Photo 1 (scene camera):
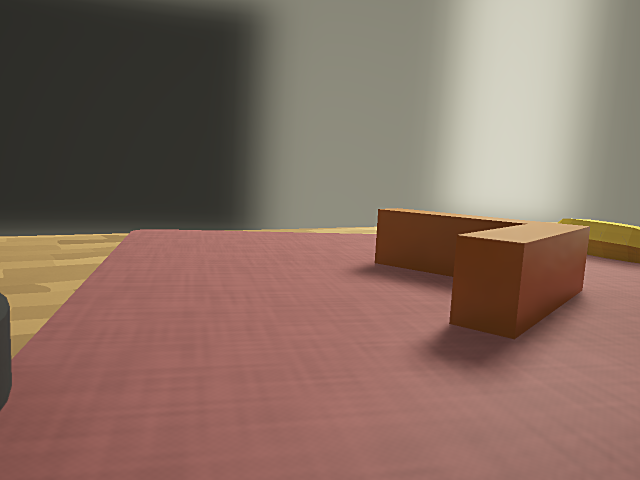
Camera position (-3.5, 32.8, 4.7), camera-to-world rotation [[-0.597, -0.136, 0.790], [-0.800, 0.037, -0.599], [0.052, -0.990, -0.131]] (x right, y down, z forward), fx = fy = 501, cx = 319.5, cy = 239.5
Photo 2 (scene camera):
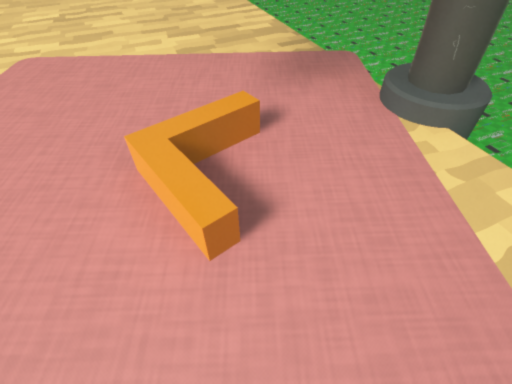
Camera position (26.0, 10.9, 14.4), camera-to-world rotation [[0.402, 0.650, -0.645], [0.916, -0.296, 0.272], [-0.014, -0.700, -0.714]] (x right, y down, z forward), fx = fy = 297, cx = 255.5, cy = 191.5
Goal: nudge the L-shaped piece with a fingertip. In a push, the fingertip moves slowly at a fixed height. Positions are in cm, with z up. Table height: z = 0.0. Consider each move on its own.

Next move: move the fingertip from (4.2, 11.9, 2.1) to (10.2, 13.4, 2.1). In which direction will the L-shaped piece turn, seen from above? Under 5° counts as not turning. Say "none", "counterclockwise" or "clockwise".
none

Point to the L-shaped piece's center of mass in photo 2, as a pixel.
(194, 157)

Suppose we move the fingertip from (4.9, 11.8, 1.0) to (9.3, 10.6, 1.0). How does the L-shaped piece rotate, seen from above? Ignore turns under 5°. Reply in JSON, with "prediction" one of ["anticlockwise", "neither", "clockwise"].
{"prediction": "anticlockwise"}

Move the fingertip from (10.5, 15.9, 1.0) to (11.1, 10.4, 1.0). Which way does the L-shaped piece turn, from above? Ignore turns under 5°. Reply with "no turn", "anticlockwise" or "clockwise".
clockwise

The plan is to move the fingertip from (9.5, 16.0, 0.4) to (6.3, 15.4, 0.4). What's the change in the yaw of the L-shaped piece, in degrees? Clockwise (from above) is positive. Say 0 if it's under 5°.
-22

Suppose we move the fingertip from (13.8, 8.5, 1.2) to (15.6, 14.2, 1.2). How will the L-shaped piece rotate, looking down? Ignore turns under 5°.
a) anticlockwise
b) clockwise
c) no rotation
a

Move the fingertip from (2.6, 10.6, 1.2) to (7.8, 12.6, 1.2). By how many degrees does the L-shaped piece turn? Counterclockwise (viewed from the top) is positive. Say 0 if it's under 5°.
0

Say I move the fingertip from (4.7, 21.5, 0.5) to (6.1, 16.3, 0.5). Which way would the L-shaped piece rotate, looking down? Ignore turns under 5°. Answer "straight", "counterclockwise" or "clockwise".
counterclockwise

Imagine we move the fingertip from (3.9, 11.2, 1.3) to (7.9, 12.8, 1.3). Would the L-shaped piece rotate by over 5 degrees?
No

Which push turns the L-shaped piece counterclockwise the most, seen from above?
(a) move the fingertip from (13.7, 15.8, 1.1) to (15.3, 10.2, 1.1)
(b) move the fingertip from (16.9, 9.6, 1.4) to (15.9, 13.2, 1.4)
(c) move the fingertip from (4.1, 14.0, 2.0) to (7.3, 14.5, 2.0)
(b)
